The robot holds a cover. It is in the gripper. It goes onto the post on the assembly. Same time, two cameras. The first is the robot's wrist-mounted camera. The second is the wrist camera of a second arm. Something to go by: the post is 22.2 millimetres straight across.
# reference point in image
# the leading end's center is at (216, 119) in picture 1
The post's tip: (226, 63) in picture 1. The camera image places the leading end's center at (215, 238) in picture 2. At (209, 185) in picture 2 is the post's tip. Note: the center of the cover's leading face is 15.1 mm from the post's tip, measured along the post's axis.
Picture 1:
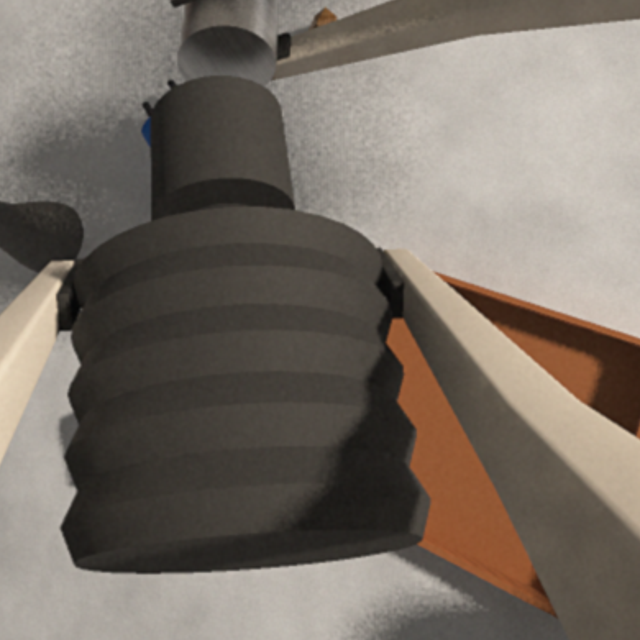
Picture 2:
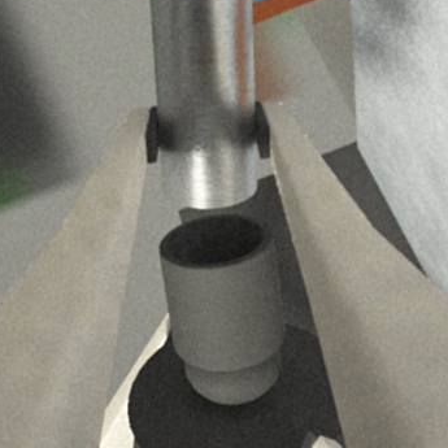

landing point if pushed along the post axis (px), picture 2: (212, 181)
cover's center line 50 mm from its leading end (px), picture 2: (242, 423)
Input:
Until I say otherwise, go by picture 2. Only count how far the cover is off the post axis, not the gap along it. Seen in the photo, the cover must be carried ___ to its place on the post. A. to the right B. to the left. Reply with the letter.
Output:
B
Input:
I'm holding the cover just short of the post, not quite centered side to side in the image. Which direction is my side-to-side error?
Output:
Rightward.
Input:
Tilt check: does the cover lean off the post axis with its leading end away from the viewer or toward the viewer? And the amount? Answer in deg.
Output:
away, 5.2 degrees
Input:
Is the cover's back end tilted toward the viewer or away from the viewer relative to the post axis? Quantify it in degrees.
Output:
toward, 5.2 degrees
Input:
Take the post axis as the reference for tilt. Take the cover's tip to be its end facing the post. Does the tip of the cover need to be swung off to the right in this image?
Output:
Yes.
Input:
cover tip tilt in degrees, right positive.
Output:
-5.4
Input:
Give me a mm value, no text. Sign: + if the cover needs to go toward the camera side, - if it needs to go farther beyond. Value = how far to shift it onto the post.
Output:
1.9
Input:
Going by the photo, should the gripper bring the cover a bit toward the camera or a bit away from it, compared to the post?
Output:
A bit toward the camera, 1.9 mm.
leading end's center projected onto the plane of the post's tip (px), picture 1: (220, 68)
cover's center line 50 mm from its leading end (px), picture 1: (232, 342)
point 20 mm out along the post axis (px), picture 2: (213, 261)
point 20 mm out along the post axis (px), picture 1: (220, 132)
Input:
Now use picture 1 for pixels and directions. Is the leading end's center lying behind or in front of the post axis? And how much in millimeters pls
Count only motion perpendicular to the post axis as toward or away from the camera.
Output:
behind, 1.7 mm
